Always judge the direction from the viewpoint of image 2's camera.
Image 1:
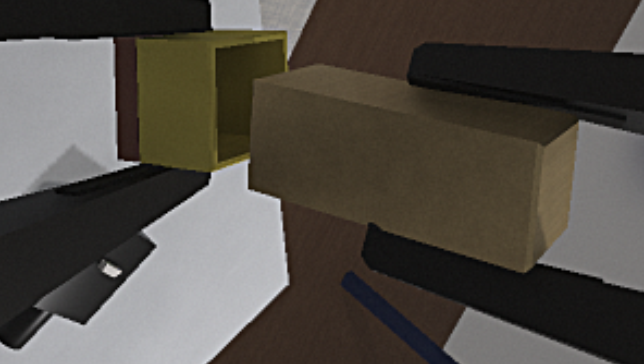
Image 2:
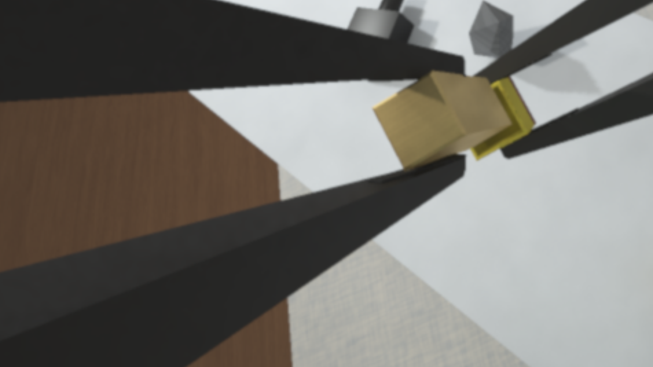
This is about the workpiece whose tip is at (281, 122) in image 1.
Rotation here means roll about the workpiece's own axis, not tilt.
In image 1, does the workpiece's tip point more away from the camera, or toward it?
away

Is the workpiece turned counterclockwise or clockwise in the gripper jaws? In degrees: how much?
counterclockwise, 30.4°

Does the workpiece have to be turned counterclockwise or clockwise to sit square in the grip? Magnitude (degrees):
clockwise, 30.4°
